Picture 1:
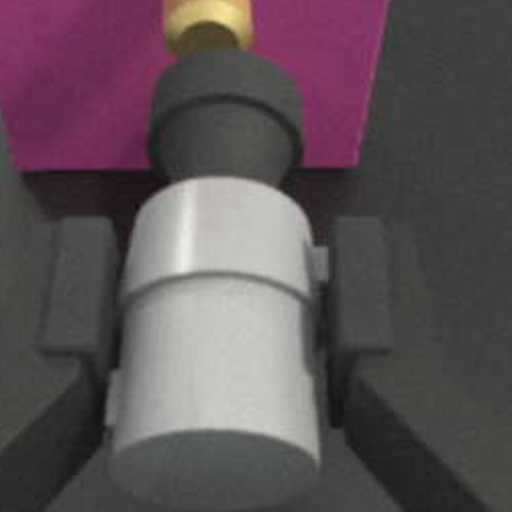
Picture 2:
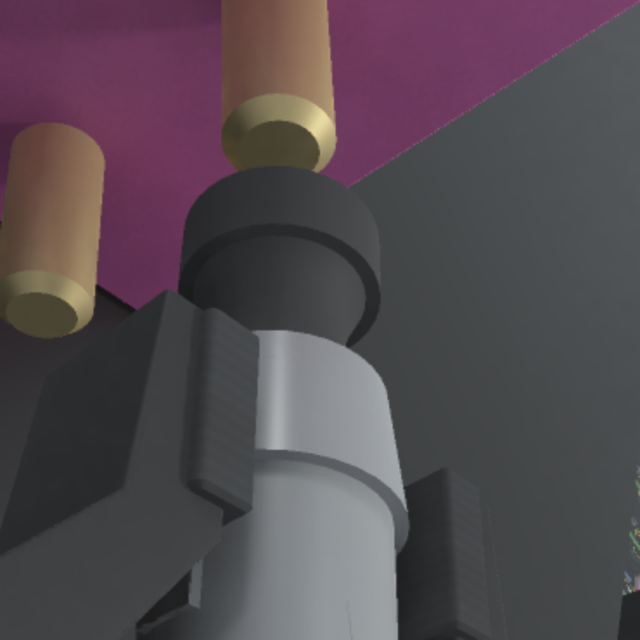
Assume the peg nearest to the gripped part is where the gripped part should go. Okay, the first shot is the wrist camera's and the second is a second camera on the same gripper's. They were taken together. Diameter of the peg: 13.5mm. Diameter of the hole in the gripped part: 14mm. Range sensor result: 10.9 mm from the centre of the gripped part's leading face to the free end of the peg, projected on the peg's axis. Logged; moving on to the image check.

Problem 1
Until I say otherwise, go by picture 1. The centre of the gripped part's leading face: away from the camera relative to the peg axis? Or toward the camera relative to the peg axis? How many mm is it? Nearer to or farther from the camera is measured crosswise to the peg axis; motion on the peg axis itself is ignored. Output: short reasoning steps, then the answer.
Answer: Picture 1: leading end at (226, 107), peg at (208, 46)
Picture 2: leading end at (281, 241), peg at (279, 153)
Let g be the gap along the axis, d the offset away from picture 1's camera, and s the offset to the right in picture 1
s ≈ 2.2 mm
In picture 1 it looks 8.6 mm out along the axis: 0.64 g + 0.77 d - 0.01 s = 8.6
In picture 2 it looks 0.0 mm across the axis (right is positive): -0.73 d + 0.68 s = 0.0
Solving: g = 11.0 mm, d = 2.0 mm
=> Away, 2.0 mm
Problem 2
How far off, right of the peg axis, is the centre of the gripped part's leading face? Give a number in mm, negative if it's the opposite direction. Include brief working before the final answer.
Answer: Leading end at (226, 107), peg at (208, 46)
Gap along the axis ≈ 10.9 mm
Pushed straight on, it lands at (223, 57)
Its miss has a component of 14.6 px right
Scale that way ≈ 6.61 px/mm
Offset = 14.6 / 6.61 = 2.2 mm
=> 2.2
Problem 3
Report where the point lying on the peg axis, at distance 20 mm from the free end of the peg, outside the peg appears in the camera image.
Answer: (212, 143)
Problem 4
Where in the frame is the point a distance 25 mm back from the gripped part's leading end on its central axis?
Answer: (222, 244)
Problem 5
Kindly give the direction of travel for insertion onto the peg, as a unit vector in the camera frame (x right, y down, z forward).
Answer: [-0.08, -0.84, 0.54]
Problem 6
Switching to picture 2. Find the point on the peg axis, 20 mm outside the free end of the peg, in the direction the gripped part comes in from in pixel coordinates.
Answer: (283, 284)
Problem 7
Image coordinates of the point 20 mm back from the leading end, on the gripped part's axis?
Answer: (277, 378)
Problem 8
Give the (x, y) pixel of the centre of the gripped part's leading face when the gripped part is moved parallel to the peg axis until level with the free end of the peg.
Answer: (279, 173)
